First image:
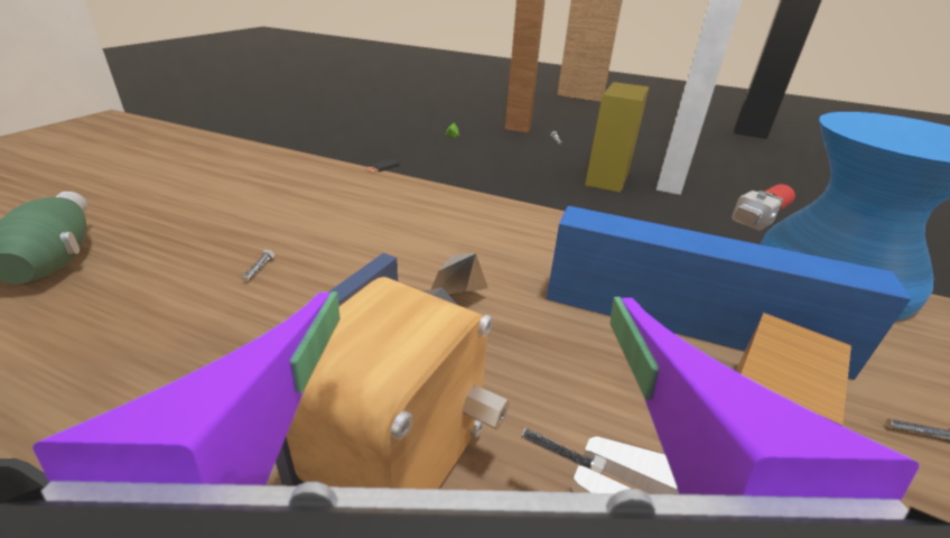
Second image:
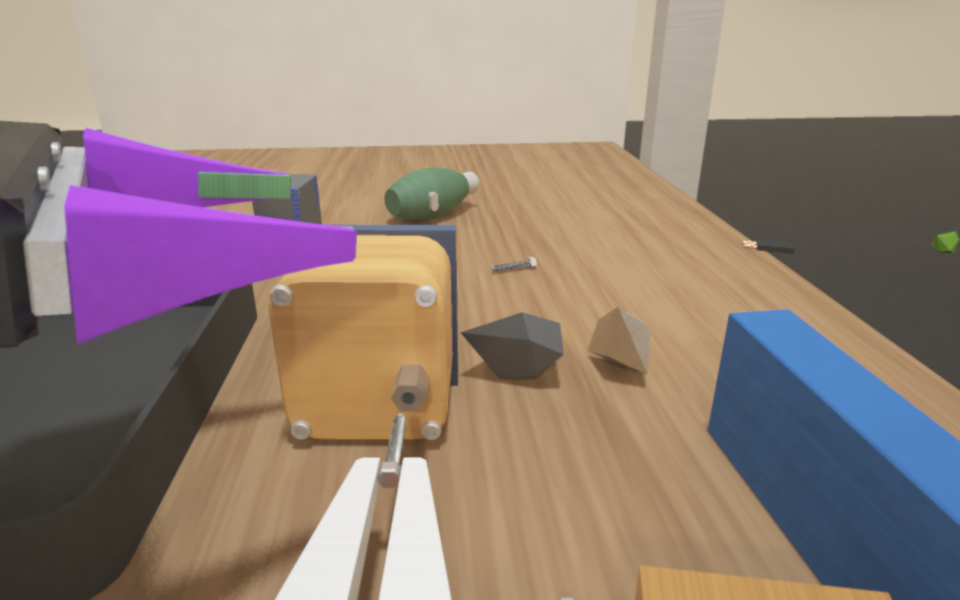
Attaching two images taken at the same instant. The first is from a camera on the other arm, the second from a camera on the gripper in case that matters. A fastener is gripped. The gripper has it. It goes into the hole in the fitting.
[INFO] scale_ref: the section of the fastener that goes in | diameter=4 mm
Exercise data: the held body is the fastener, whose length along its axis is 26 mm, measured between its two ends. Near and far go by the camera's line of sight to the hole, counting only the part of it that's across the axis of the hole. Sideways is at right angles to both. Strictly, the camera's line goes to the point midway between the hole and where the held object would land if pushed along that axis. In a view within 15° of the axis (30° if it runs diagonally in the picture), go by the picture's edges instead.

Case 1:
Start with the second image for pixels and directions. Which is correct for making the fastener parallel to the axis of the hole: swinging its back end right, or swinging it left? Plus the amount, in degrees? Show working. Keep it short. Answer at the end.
Tip at (400, 419)
20 mm back along its center line: (392, 463)
If it were straight, that would be at (391, 463)
The difference has a component of 0.7 px right
At about 3.72 px/mm, that's 0.7 / 3.72 = 0.2 mm
Its back end leans asin(0.2 / 20) = 1° that way, so its tip points left
Answer: 1° left

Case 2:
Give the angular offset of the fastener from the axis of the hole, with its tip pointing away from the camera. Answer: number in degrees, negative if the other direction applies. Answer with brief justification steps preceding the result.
If it were straight, the fastener would be seen about 36° from end-on
It's seen about 37° from end-on
Its back end leans 37 - 36 = 1° away from the camera, so its tip points toward the camera
Answer: -1

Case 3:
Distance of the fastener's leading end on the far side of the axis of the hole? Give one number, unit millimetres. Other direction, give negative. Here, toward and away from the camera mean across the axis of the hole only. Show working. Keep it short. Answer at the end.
The second image: tip at (400, 419), hole at (408, 398)
The first image: tip at (523, 432), hole at (502, 415)
Let g be the gap along the axis, d the offset away from the second image's camera, and s the offset to the right in the second image
s ≈ -1.2 mm
In the second image it looks 6.3 mm out along the axis: 0.57 g + 0.82 d = 6.3
In the first image it looks 8.4 mm out along the axis: 0.98 g + 0.14 d + 0.17 s = 8.4
Solving: g = 8.5 mm, d = 1.8 mm
Answer: 1.8
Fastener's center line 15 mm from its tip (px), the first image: (567, 453)
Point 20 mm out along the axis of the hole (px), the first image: (559, 442)
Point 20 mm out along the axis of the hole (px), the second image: (400, 438)
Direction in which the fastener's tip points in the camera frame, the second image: [0.00, -0.44, 0.90]
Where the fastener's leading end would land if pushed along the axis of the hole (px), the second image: (403, 402)
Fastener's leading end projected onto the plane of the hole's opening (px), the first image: (500, 421)
